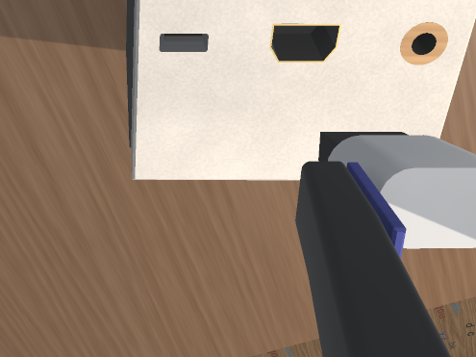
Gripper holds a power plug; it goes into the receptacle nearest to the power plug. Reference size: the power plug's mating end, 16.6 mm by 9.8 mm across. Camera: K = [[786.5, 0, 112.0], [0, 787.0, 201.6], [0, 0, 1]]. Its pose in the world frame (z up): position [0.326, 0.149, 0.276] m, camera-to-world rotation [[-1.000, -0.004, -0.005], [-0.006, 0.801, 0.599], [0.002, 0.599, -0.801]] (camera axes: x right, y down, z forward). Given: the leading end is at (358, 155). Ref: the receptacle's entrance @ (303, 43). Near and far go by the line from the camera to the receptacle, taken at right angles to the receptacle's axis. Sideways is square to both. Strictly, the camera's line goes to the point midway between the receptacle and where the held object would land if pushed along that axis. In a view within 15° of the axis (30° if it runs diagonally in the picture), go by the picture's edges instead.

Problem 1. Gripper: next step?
Tilt the power plug's tail end 11° left and 19° farther from the camera, pivoting on its leading end. Shift the power plug 0.8 mm left and 0.9 mm farther from the camera. Then push it straight in.

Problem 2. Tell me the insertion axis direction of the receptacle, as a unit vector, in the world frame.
[0.00, 0.00, -1.00]

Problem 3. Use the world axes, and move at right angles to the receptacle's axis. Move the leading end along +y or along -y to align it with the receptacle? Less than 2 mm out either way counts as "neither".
neither

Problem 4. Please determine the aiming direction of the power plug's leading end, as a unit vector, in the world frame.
[0.01, 0.37, -0.93]

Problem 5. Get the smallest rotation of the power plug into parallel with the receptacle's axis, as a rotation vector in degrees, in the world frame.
[-22, 1, 0]
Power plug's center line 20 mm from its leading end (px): (394, 177)
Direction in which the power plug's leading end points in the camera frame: [-0.02, -0.26, 0.97]
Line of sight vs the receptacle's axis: 29°
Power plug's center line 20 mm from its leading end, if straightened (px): (386, 215)
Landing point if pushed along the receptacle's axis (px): (305, 39)
